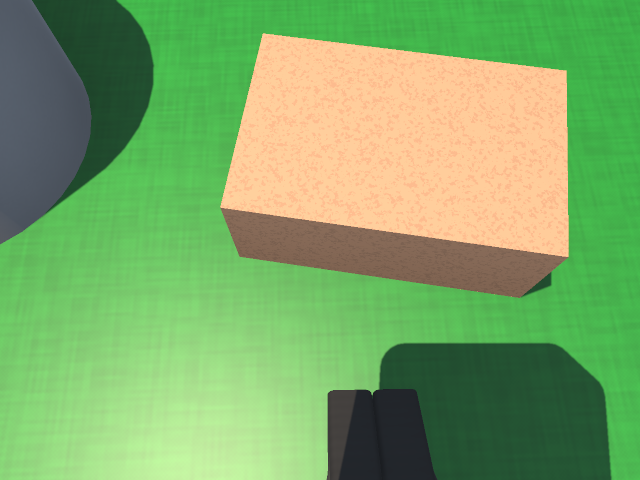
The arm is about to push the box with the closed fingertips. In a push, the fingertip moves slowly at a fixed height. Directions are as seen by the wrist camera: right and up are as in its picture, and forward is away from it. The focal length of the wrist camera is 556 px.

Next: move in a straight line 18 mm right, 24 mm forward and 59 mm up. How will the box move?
It slides, and turns counterclockwise by about 20° (seen from above).

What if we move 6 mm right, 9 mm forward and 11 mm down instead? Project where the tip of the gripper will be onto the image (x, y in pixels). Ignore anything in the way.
(393, 466)
